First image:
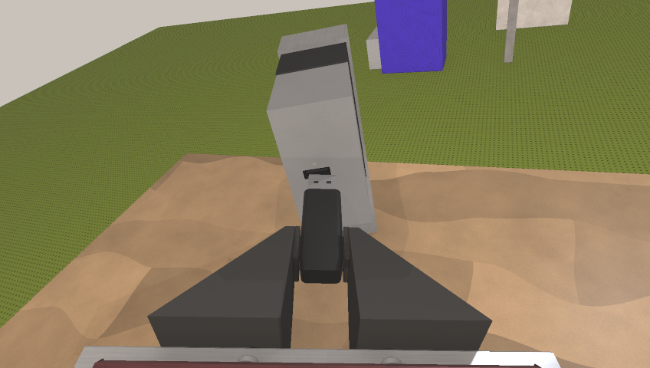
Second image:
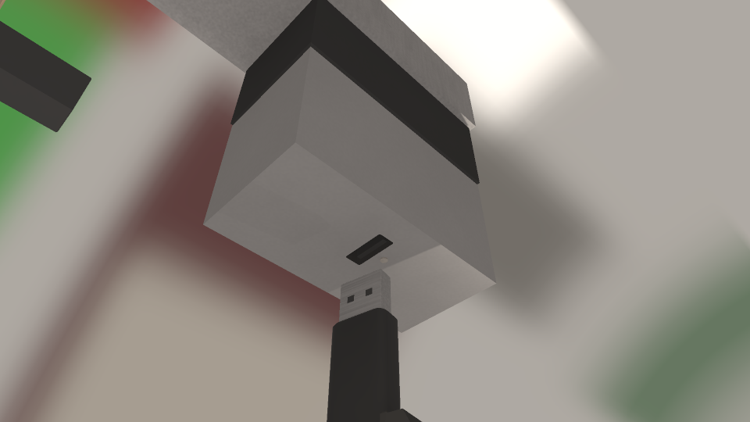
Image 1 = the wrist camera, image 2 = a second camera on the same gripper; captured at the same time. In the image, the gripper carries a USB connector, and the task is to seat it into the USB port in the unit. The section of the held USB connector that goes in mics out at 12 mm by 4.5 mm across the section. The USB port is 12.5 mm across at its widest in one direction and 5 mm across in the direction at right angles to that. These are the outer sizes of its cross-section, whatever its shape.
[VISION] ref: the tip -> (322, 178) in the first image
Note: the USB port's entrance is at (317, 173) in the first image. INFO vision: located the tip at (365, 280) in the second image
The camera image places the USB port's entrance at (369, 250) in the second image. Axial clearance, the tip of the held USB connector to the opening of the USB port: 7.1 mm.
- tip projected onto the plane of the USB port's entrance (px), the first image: (322, 169)
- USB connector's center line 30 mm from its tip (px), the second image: (363, 396)
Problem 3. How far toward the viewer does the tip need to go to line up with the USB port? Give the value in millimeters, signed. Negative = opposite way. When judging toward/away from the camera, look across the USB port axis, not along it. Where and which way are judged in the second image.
3.3
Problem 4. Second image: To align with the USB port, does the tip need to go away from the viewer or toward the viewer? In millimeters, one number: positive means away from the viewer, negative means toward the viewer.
-3.3
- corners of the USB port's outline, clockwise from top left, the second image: (345, 256), (379, 233), (393, 243), (359, 265)
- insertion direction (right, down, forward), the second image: [0.00, -0.72, 0.69]
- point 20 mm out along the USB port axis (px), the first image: (316, 201)
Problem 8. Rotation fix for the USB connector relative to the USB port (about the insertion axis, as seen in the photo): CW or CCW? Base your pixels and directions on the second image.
CCW
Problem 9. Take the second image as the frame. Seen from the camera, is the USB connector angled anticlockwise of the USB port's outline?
No
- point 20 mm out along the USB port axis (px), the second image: (368, 318)
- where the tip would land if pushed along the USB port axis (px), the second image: (365, 258)
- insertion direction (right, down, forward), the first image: [0.00, -0.60, 0.80]
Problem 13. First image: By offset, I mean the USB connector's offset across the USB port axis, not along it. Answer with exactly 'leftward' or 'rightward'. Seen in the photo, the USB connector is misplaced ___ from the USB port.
rightward
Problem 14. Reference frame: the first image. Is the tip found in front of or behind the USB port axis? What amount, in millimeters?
in front, 2.3 mm
